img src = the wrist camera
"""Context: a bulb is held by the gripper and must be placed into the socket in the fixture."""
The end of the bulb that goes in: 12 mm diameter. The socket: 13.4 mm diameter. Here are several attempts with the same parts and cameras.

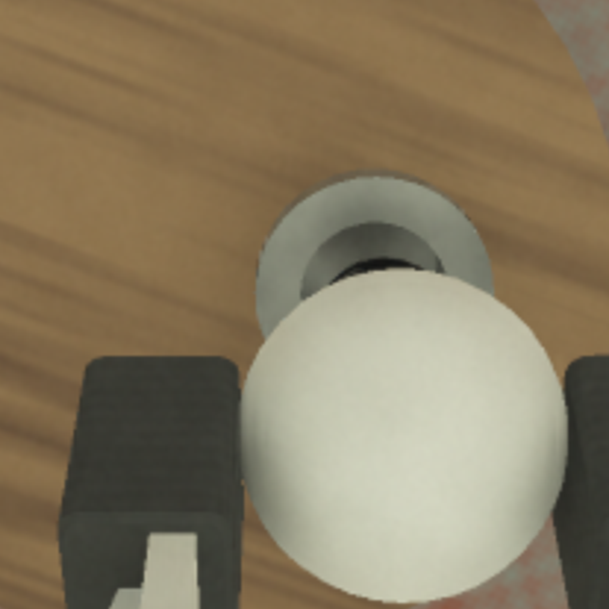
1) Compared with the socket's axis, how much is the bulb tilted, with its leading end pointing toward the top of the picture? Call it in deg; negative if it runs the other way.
2
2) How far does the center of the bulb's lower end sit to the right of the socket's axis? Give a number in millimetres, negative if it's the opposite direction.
0.1
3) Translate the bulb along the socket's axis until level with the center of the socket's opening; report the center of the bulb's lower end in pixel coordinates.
[375, 287]

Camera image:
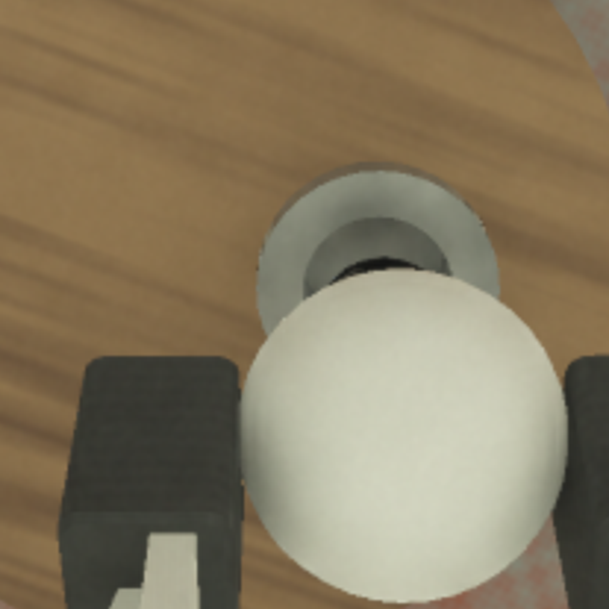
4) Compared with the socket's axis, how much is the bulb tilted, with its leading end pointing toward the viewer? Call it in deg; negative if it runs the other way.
0
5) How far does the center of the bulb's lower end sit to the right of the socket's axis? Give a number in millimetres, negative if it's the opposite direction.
0.0
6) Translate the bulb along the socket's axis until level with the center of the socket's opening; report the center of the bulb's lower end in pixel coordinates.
[377, 290]

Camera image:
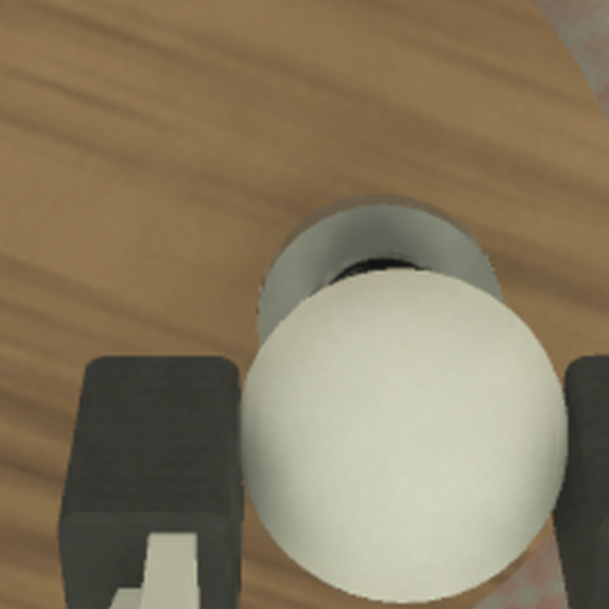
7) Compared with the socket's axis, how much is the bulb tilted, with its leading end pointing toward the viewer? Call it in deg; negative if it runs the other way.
0
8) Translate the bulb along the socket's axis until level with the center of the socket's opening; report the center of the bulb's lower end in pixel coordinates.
[379, 301]
